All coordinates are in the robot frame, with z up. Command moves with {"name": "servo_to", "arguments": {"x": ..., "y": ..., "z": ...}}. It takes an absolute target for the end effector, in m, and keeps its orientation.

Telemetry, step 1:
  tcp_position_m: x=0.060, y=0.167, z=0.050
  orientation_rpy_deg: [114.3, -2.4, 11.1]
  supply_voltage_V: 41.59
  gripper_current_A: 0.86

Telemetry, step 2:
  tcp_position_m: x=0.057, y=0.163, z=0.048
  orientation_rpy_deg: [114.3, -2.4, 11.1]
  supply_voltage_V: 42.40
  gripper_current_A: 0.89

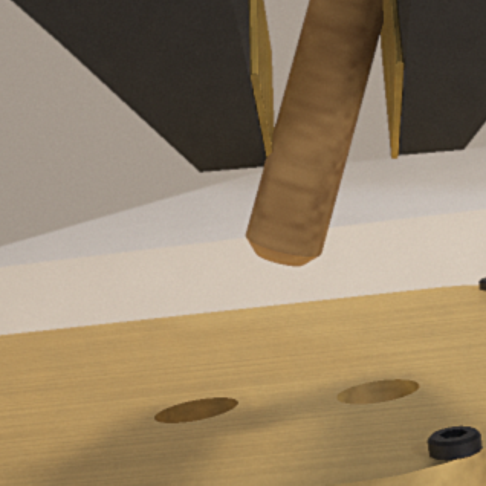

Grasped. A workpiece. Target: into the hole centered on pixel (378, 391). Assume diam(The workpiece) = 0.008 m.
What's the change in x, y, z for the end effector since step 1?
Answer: x=-0.003, y=-0.004, z=-0.002
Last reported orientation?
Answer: [114.3, -2.4, 11.1]
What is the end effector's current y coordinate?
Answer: 0.163
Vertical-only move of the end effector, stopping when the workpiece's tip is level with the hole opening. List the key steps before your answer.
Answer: Now at x=0.057, y=0.163, z=0.048
Move by x=0.000, y=0.000, z=-0.016
x: 0.057 + 0.000 = 0.057
y: 0.163 + 0.000 = 0.163
z: 0.048 - 0.016 = 0.032
Answer: {"name": "servo_to", "arguments": {"x": 0.057, "y": 0.163, "z": 0.032}}
